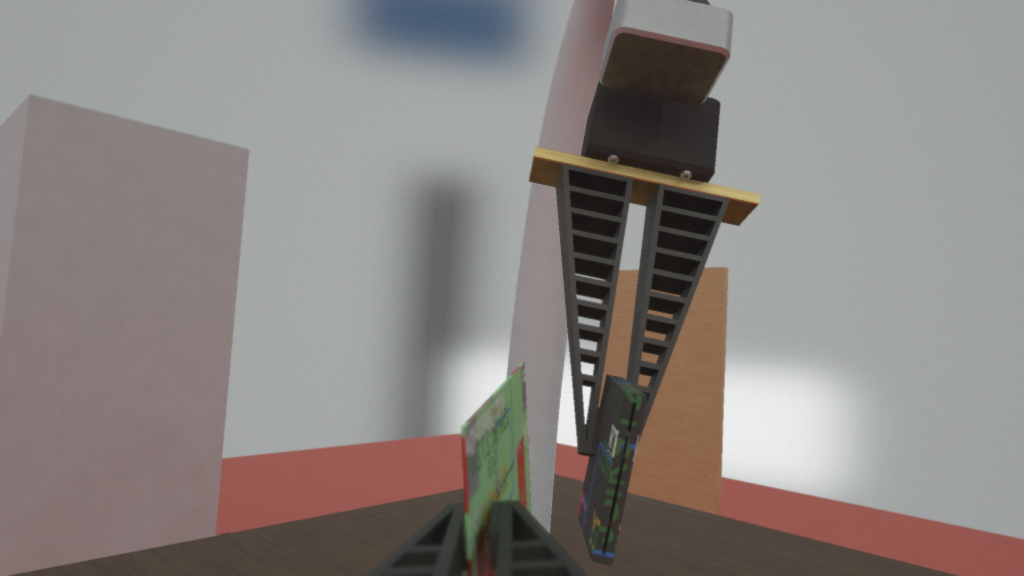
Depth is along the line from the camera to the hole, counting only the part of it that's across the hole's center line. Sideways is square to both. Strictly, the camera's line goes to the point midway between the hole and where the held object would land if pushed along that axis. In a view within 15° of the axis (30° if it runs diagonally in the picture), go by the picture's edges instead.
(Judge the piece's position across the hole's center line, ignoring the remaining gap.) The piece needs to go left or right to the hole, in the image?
Right

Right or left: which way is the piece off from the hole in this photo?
It's off to the left.

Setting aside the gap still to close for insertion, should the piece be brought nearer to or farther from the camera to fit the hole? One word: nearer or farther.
farther

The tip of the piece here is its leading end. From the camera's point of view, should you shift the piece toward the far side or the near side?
The far side

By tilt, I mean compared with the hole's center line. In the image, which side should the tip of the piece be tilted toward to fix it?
Left

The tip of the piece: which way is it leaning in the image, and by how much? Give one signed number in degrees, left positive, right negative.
-9.4°

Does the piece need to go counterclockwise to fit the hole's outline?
No

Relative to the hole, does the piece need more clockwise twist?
Yes.
